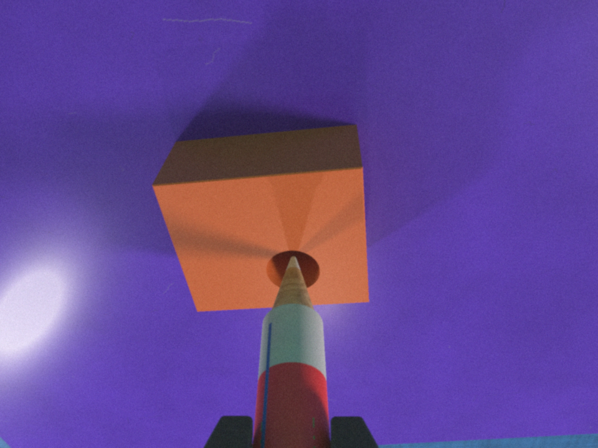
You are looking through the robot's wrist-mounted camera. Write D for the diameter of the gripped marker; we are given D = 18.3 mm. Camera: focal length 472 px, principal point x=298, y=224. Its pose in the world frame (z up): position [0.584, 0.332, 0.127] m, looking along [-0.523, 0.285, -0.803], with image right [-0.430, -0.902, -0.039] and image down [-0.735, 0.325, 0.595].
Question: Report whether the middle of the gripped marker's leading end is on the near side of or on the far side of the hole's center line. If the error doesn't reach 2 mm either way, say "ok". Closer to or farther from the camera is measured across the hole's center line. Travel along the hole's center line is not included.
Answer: Near side

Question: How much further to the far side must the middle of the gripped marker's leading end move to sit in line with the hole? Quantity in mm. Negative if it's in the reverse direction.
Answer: 6

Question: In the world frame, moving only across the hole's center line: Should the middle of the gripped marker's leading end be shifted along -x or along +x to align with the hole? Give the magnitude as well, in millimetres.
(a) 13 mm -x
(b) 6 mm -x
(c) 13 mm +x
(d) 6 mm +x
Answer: b

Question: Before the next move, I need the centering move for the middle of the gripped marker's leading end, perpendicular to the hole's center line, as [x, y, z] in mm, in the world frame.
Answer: [-5.7, 2.9, 0.0]

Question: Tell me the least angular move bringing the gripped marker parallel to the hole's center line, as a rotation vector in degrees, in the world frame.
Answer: [-3, -1, 0]

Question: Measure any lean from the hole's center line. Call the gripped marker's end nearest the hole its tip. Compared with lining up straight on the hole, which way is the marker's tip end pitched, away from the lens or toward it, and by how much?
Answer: Away from the lens, 2°

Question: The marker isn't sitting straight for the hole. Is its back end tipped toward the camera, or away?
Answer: Toward

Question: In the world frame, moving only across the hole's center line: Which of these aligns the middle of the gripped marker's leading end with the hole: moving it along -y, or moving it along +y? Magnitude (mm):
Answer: +y, 3 mm

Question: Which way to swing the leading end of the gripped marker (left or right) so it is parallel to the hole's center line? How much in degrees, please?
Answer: Right, 2°

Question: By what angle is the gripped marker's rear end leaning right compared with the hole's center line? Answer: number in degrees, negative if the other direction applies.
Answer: 2

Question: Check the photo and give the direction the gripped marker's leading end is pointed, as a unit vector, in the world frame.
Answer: [-0.01, 0.05, -1.00]
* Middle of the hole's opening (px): x=293, y=271
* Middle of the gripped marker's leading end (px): x=293, y=258
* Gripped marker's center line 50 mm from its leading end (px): x=292, y=373
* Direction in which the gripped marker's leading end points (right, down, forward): [0.00, -0.57, 0.82]
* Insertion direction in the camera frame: [0.04, -0.59, 0.80]

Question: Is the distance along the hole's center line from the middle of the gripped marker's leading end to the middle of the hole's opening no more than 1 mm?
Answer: Yes
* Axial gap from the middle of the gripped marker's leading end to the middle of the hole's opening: 0 mm
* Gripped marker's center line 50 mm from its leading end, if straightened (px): x=284, y=377
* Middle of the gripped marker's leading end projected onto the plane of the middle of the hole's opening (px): x=293, y=258
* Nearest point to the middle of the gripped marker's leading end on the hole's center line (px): x=293, y=271
